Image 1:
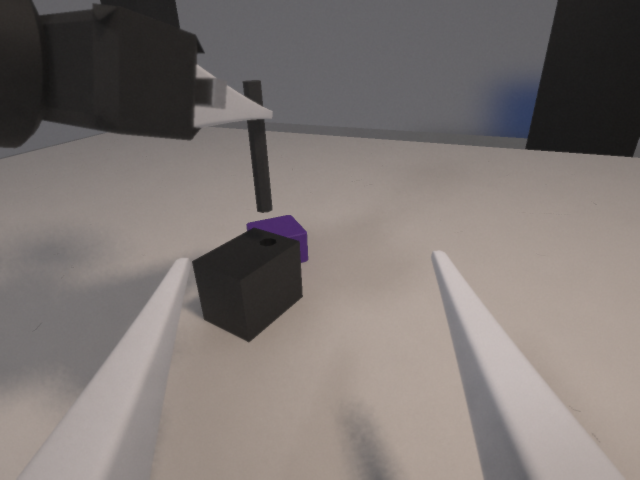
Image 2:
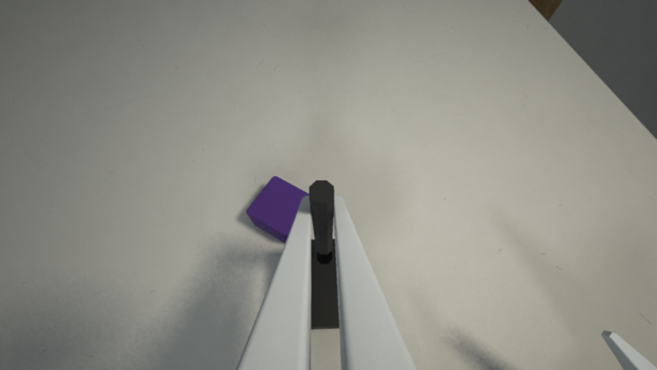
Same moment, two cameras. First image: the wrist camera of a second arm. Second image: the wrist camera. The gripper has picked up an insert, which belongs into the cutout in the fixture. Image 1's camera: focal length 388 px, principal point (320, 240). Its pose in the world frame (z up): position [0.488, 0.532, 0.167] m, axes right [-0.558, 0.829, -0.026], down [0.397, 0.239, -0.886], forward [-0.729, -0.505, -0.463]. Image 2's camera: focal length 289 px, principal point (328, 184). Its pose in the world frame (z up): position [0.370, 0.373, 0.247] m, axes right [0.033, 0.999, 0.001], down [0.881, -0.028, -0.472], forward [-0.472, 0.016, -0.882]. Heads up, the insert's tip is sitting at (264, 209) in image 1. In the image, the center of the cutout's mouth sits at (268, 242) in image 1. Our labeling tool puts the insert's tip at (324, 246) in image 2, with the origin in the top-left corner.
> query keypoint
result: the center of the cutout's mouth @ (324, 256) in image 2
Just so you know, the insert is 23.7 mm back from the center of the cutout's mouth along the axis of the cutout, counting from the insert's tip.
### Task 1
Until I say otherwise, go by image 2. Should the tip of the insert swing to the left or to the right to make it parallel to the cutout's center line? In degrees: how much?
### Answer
0.0°
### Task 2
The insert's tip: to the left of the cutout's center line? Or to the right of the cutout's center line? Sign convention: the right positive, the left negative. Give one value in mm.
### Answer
0.0
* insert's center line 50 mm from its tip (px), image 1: (256, 130)
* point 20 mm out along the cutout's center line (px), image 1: (265, 214)
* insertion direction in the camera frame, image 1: [0.03, 0.89, 0.46]
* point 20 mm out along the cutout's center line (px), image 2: (324, 248)
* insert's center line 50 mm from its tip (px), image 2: (322, 216)
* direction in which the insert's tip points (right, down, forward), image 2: [0.00, 0.47, 0.88]
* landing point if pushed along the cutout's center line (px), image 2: (324, 256)
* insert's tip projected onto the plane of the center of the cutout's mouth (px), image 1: (267, 242)
